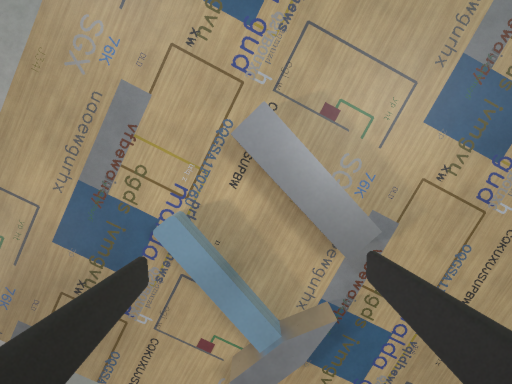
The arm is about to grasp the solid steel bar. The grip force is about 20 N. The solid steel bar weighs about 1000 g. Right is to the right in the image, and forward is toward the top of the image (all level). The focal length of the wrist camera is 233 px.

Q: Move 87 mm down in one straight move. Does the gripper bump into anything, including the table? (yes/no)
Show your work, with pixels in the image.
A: Path of the gripper's tip: [257, 267] to [256, 224]
Height above the table: 103 mm to 17 mm
After 79 mm, a finger hits the solid steel bar at [321, 217].
Answer: yes
